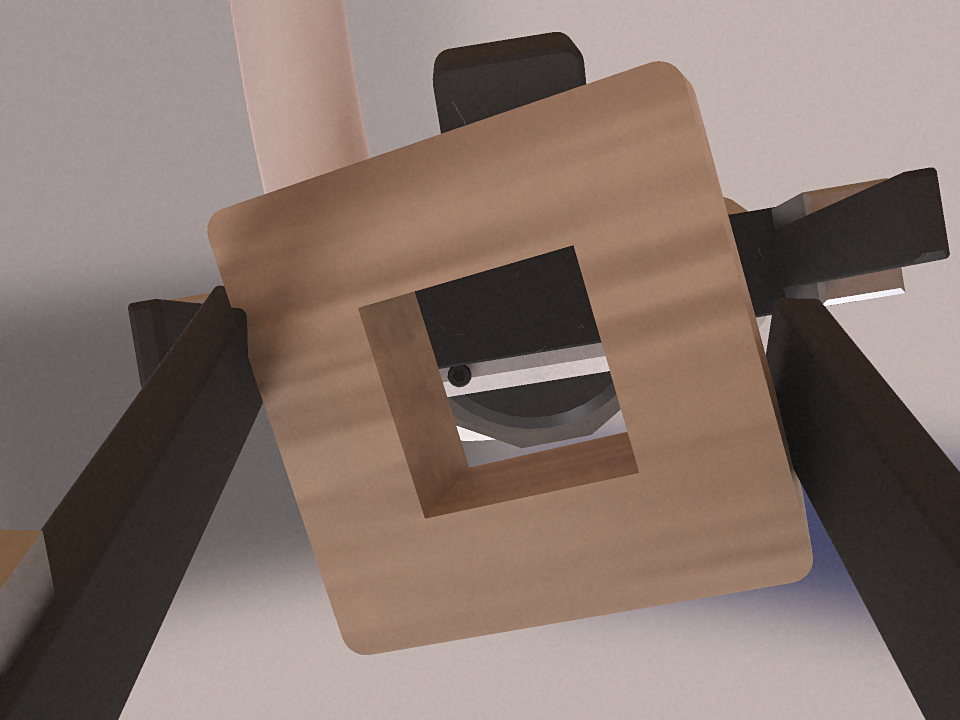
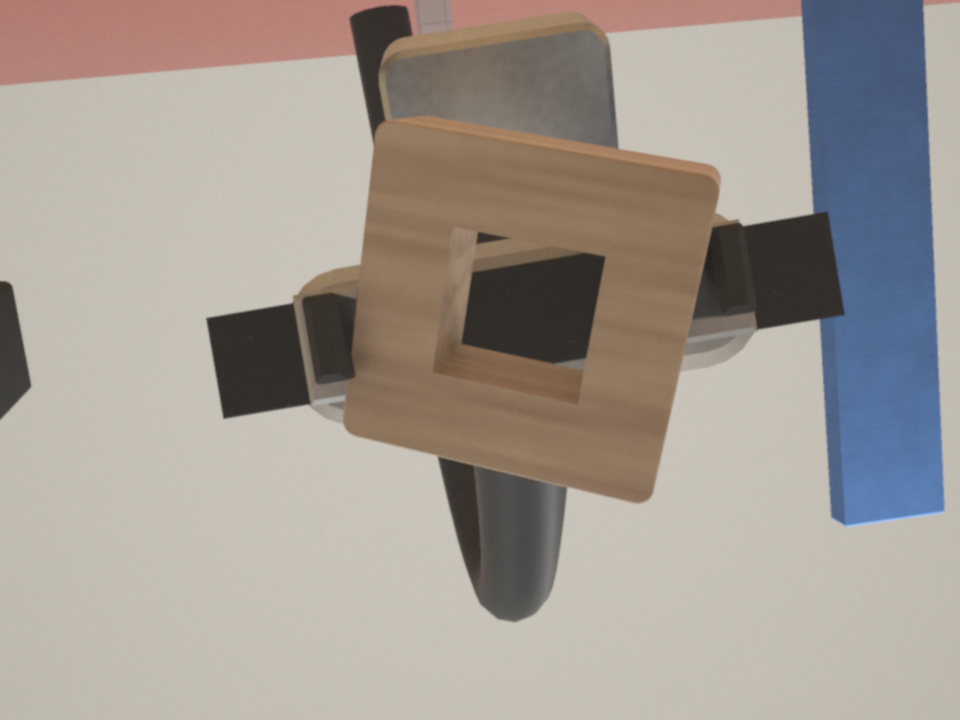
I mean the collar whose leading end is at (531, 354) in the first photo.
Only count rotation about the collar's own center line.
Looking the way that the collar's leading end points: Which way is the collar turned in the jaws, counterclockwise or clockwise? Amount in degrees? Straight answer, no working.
Counterclockwise, 19 degrees
